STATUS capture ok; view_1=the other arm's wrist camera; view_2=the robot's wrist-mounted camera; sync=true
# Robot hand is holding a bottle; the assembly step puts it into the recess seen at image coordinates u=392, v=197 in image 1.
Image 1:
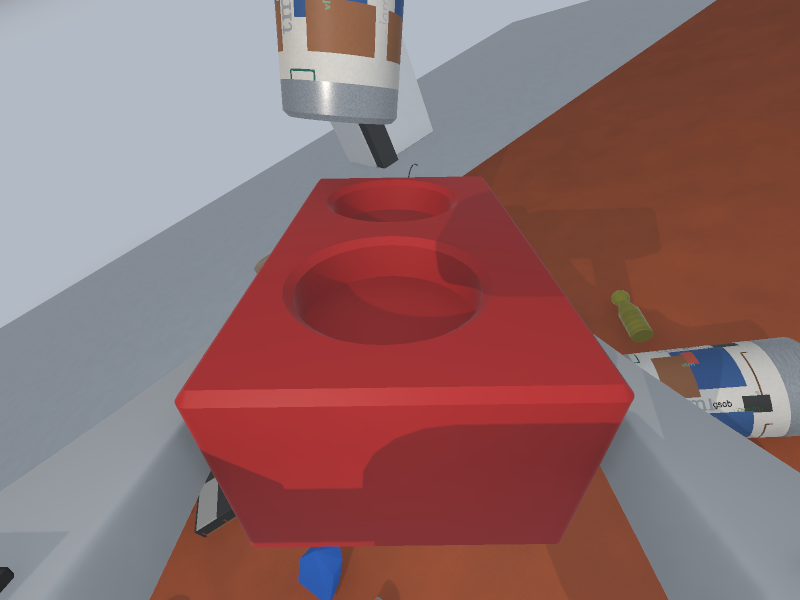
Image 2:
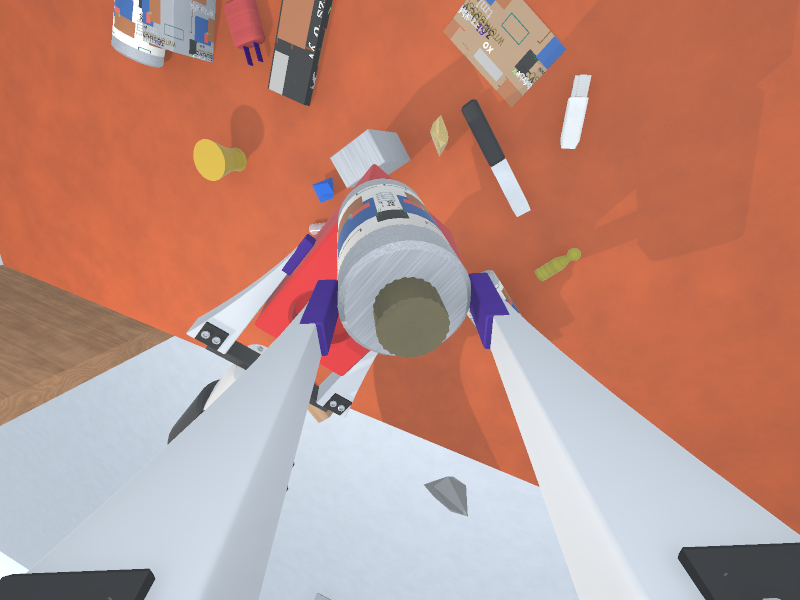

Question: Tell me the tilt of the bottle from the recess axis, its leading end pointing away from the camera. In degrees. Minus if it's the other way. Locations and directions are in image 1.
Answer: -5
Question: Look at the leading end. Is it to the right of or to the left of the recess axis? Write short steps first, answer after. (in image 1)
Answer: Leading end at [341, 119], recess at [392, 197]
Gap along the axis ≈ 23.9 mm
Pushed straight in, it lands at [346, 180]
Its miss has a component of 43.8 px to the left
Scale that way ≈ 2.46 px/mm
Offset = 43.8 / 2.46 = 17.8 mm
Answer: Left
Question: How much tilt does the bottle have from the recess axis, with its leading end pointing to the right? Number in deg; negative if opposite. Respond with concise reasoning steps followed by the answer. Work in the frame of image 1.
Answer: Leading end at [341, 119]
30 mm back along its center line: [340, 26]
If it were straight, that would be at [331, 24]
The difference has a component of 8.3 px to the right
At about 2.84 px/mm, that's 8.3 / 2.84 = 2.9 mm
Its tail end leans asin(2.9 / 30) = 6° that way, so its leading end points to the left
Answer: -6
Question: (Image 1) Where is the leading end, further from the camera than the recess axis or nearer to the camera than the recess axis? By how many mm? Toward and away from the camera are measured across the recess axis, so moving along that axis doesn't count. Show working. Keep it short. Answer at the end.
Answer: Image 1: leading end at [341, 119], recess at [392, 197]
Image 2: leading end at [382, 222], recess at [382, 258]
Let g be the gap along the axis, d the offset away from image 1's camera, and s the offset to the right in image 1
s ≈ -17.8 mm
In image 1 it looks 30.4 mm out along the axis: 0.95 g + 0.31 d + 0.02 s = 30.4
In image 2 it looks -18.1 mm out along the axis: 0.44 g - 0.76 d + 0.47 s = -18.1
Solving: g = 23.7 mm, d = 26.5 mm
Answer: 26.5 mm further
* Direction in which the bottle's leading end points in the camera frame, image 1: [-0.08, 0.87, 0.48]
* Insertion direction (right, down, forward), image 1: [0.01, 0.83, 0.56]
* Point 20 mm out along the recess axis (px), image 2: [381, 274]
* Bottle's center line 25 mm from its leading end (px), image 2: [388, 242]
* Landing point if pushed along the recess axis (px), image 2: [383, 207]
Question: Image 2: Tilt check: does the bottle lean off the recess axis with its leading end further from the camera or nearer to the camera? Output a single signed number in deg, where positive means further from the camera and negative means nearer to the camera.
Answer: 1
